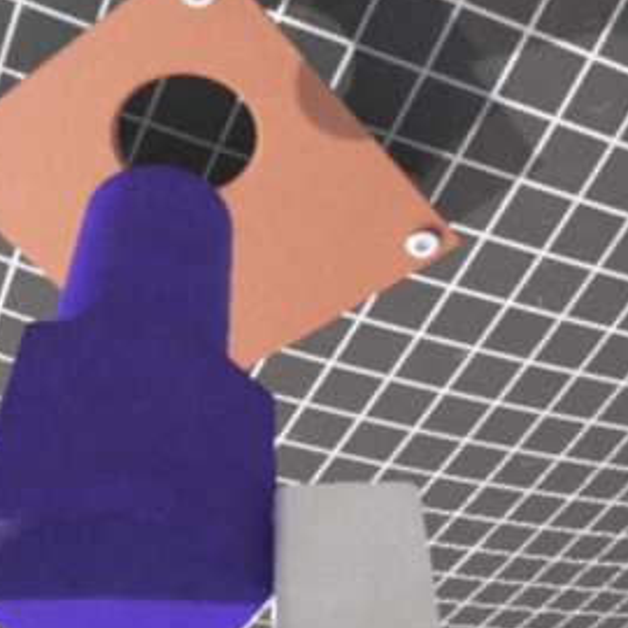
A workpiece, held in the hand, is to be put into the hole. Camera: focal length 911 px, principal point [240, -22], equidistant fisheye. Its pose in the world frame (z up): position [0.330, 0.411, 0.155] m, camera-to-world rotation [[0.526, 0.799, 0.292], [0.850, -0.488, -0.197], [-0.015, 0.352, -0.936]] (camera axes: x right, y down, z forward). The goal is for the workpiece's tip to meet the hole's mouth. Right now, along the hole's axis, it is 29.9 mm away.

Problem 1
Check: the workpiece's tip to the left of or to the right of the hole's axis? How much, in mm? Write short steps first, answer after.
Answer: Tip at [158, 227], hole at [186, 139]
Gap along the axis ≈ 29.9 mm
Pushed straight in, it lands at [174, 124]
Its miss has a component of 13.9 px left
Scale that way ≈ 5.82 px/mm
Offset = 13.9 / 5.82 = 2.4 mm
So: 2.4 mm left

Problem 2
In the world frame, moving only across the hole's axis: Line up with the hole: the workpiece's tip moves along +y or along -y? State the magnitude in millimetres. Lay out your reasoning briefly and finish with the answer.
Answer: Move right ≈ 2.4 mm, along [0.65, 0.76, 0.00]
Move to the far side ≈ 2.5 mm, along [0.76, -0.65, 0.00]
y: 2.4 × 0.76 + 2.5 × -0.65 = 0.2 mm
So: 0.2 mm +y

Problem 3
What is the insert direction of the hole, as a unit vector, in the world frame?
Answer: [0.00, 0.00, -1.00]

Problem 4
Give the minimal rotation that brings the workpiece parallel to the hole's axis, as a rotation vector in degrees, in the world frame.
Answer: [0, 0, 0]

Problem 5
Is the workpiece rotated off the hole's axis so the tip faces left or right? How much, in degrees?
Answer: 0 degrees

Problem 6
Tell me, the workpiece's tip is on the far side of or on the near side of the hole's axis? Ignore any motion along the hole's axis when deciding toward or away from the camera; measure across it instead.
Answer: Near side

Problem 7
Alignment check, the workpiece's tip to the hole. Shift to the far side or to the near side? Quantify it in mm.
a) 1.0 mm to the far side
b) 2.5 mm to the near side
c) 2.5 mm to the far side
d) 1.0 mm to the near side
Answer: c

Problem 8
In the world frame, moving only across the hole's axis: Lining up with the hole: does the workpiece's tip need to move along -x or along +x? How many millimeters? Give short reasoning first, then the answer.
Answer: Move right ≈ 2.4 mm, along [0.65, 0.76, 0.00]
Move to the far side ≈ 2.5 mm, along [0.76, -0.65, 0.00]
x: 2.4 × 0.65 + 2.5 × 0.76 = 3.5 mm
So: 3.5 mm +x
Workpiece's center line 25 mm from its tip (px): [139, 347]
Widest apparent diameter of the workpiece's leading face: 150 px
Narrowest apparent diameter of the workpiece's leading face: 118 px
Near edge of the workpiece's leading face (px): [166, 165]
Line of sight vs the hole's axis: 31 degrees
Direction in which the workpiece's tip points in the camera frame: [0.01, -0.35, 0.94]
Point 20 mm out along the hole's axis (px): [177, 205]
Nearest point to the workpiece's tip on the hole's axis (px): [172, 243]
